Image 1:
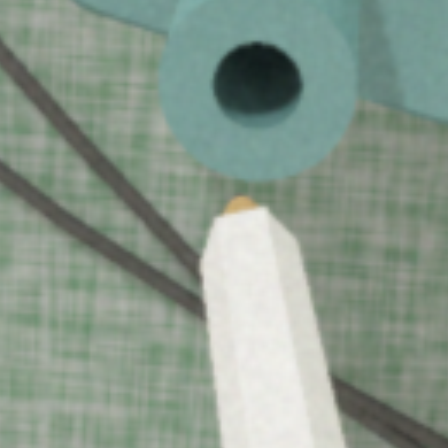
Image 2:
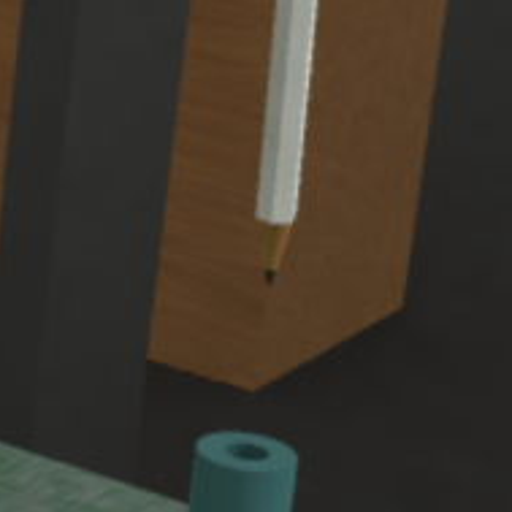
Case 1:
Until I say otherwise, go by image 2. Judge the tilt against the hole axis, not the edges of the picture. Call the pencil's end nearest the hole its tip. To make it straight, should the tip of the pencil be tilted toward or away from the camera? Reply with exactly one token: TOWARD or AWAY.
TOWARD

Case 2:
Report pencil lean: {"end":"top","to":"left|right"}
{"end":"top","to":"left"}

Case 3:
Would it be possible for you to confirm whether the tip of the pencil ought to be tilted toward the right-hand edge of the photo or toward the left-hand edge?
It ought to be tilted toward the left-hand edge.
